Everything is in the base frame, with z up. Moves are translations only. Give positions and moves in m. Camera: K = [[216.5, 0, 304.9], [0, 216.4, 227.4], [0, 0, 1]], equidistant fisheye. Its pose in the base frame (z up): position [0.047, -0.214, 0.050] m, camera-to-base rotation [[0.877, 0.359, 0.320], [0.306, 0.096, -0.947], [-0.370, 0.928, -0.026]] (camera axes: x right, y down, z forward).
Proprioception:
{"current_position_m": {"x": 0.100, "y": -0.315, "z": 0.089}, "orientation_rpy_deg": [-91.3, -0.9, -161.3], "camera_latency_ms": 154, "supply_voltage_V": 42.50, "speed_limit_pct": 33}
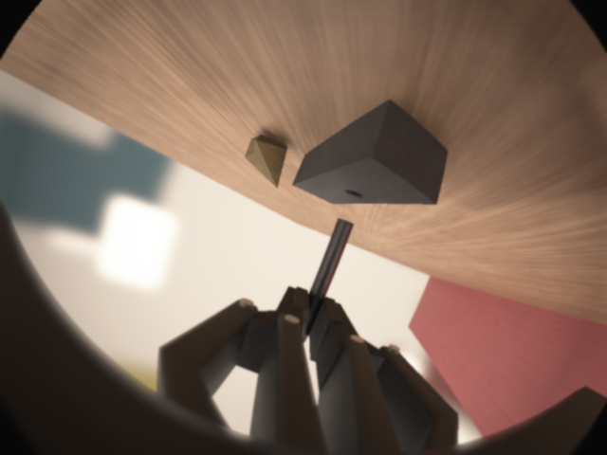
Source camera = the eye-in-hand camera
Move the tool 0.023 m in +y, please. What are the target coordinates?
{"x": 0.100, "y": -0.292, "z": 0.089}
